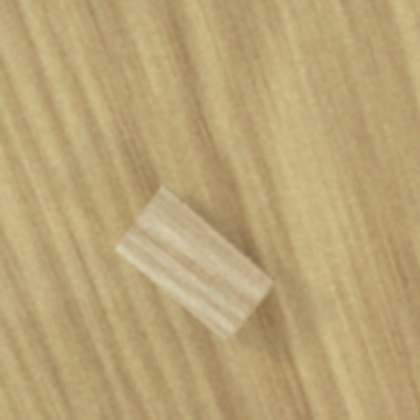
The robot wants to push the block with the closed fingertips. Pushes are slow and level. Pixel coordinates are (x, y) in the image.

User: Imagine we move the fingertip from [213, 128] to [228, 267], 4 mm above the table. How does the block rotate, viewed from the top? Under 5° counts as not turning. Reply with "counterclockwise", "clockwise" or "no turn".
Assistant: clockwise
